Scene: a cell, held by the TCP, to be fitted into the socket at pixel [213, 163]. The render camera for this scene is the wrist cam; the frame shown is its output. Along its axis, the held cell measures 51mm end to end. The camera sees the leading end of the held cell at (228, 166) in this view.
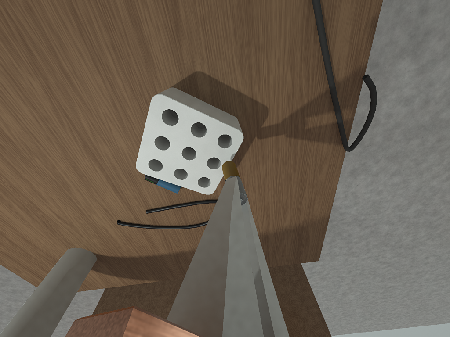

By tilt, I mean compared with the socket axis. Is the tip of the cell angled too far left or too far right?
Too far left
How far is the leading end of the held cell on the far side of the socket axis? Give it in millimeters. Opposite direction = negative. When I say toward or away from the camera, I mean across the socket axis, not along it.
-2
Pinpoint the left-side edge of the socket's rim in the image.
(206, 163)
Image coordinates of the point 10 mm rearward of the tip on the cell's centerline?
(230, 172)
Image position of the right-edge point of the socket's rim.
(220, 163)
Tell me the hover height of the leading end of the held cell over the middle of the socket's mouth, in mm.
12
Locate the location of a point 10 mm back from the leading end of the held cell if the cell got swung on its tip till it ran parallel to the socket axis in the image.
(229, 172)
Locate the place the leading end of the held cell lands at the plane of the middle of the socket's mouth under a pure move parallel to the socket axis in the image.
(228, 161)
